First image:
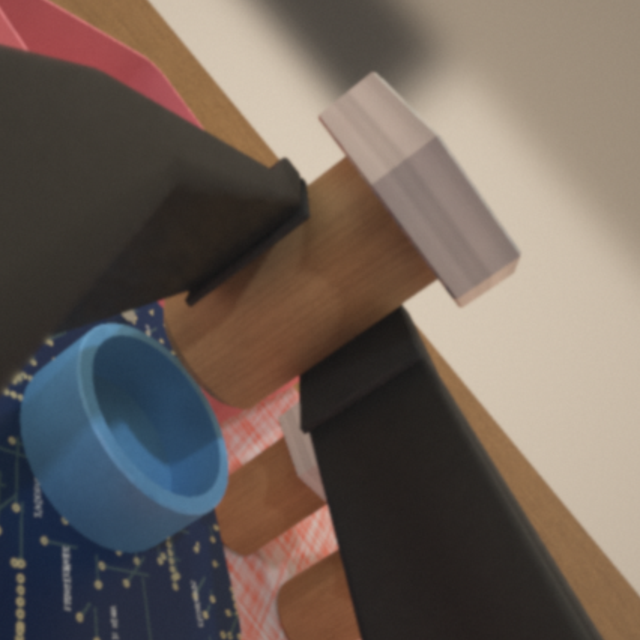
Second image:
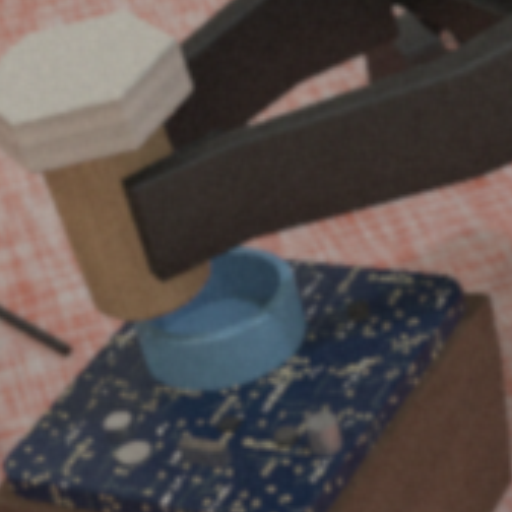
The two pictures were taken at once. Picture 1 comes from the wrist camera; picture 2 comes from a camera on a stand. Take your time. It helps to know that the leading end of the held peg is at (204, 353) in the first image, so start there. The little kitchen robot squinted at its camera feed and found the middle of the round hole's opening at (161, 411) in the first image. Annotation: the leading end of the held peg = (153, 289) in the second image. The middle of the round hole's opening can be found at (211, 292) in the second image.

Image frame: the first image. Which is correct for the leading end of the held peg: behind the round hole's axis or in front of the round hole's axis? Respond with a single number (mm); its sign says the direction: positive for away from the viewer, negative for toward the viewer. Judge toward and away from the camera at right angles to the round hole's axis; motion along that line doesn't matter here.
12.4

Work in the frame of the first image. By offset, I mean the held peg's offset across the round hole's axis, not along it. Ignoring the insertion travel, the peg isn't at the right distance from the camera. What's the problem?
It's too far from the camera.
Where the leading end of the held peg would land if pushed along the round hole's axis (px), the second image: (163, 318)
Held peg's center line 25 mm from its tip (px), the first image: (306, 279)
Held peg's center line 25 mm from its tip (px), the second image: (118, 194)
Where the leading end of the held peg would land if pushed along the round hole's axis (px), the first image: (175, 375)
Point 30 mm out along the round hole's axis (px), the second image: (176, 178)

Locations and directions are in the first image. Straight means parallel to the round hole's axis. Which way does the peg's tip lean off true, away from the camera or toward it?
Toward

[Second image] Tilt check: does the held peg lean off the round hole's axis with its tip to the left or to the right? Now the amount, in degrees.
Right, 2°

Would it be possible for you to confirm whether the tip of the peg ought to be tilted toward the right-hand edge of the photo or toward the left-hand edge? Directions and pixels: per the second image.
It ought to be tilted toward the left-hand edge.
